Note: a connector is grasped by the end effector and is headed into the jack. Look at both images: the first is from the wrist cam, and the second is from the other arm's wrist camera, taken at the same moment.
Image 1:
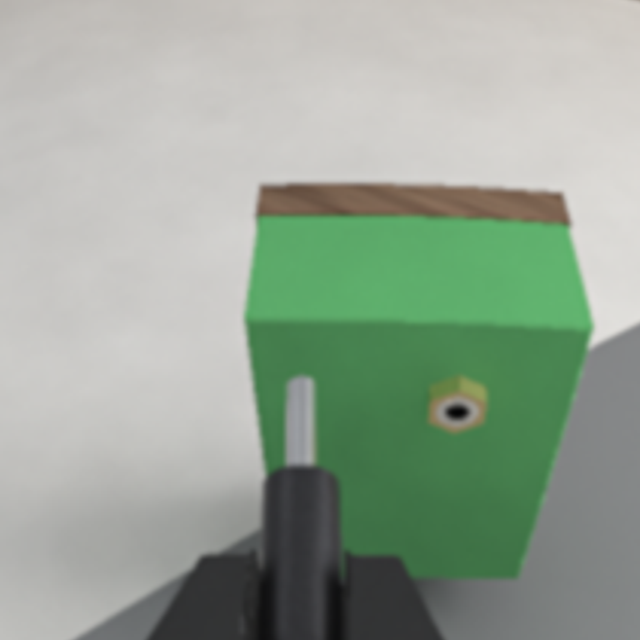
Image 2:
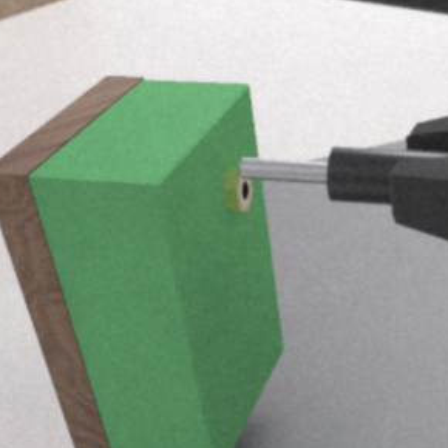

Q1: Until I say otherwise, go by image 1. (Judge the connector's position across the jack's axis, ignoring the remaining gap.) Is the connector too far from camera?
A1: No
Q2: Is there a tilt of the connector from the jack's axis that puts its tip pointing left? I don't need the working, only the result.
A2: Yes
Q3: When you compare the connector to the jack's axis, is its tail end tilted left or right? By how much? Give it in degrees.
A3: 2° right
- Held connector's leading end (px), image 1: (301, 383)
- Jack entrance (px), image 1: (457, 412)
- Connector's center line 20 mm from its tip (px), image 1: (301, 500)
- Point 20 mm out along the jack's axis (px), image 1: (464, 513)
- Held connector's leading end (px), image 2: (240, 168)
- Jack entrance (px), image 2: (245, 190)
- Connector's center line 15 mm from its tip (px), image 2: (317, 172)
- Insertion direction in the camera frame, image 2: [-0.97, -0.11, 0.21]
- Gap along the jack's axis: 9.8 mm
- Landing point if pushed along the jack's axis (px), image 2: (192, 165)
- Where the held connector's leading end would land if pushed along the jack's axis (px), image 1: (305, 335)
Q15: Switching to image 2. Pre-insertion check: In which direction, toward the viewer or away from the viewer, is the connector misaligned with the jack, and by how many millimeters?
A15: Toward the viewer, 28.8 mm
